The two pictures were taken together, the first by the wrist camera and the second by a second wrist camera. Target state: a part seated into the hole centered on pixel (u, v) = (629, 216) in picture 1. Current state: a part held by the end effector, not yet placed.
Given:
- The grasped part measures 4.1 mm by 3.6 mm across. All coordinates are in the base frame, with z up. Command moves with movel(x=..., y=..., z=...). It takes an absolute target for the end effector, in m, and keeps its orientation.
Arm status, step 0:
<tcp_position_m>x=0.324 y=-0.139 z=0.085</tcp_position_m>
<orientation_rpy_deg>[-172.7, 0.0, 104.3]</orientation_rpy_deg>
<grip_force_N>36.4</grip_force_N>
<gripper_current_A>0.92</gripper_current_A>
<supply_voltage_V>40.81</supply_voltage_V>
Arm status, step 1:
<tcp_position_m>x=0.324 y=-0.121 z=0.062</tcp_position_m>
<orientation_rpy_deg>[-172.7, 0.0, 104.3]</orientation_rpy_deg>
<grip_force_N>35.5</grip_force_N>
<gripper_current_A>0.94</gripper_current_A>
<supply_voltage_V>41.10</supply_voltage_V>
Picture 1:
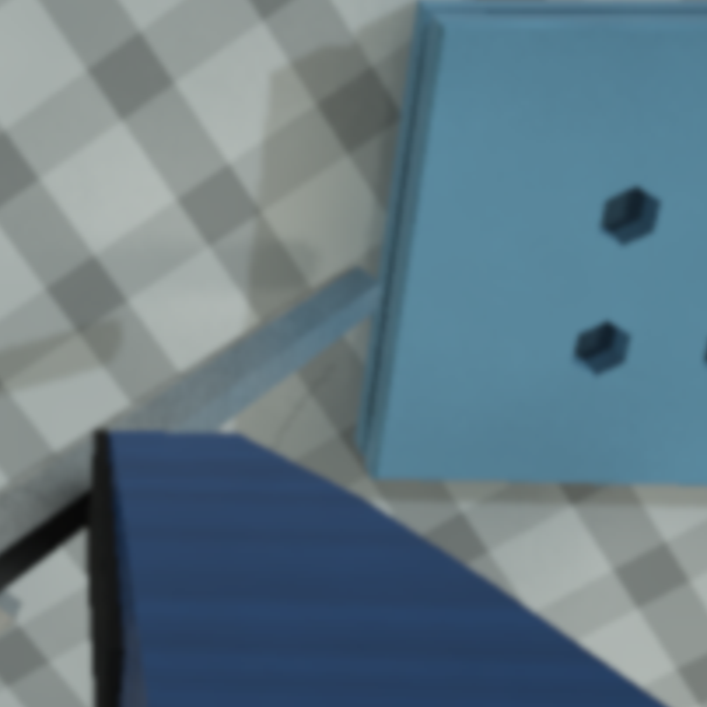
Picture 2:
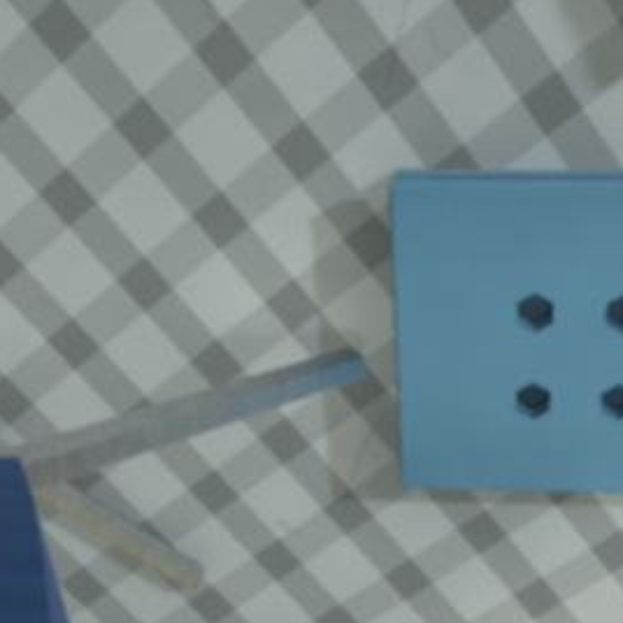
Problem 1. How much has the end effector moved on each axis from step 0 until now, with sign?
x=0.000 y=0.018 z=-0.023

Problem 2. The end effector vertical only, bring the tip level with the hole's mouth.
movel(x=0.324, y=-0.121, z=0.058)
